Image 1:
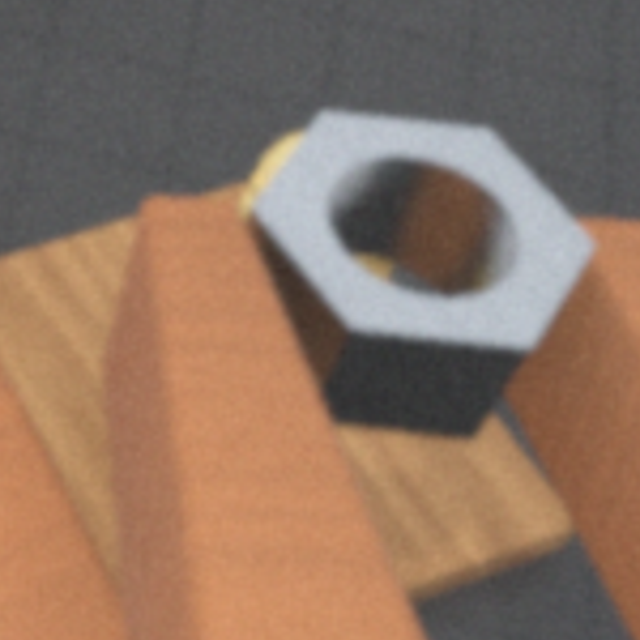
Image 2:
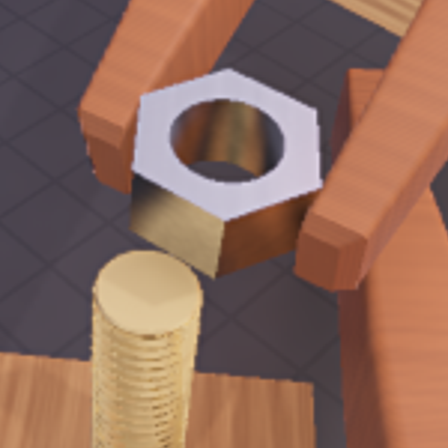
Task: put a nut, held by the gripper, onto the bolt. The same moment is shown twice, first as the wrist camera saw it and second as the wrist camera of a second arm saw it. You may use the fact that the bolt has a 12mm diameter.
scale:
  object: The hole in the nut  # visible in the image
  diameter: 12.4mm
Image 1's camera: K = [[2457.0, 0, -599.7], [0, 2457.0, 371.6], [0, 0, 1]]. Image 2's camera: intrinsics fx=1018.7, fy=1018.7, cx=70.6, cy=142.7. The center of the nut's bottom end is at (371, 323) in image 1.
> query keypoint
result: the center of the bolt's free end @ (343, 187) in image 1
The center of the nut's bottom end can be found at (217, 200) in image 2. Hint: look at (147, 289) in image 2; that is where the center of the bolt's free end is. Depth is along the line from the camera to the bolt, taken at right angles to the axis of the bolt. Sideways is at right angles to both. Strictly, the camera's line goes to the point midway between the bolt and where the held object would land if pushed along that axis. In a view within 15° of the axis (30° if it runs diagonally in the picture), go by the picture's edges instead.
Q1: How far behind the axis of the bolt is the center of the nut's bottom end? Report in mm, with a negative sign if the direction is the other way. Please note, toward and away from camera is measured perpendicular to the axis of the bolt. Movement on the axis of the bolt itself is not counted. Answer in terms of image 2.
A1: 12
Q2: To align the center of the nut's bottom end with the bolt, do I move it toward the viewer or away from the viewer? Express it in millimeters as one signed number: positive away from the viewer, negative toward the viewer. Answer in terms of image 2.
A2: -12
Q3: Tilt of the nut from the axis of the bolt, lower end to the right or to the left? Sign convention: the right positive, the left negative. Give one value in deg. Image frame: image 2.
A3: -1
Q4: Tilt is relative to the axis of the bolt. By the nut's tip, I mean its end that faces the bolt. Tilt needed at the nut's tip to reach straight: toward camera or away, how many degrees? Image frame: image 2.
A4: Toward, 3°
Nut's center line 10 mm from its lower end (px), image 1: (421, 227)
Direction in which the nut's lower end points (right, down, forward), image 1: [-0.02, 0.62, 0.79]
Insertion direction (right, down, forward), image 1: [-0.06, 0.58, 0.82]
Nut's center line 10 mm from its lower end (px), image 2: (226, 140)
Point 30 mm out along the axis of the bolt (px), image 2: (160, 73)
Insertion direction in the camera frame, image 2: [0.01, 0.73, 0.69]
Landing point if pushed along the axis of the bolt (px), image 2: (215, 212)
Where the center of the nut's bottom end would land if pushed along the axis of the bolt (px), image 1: (360, 340)
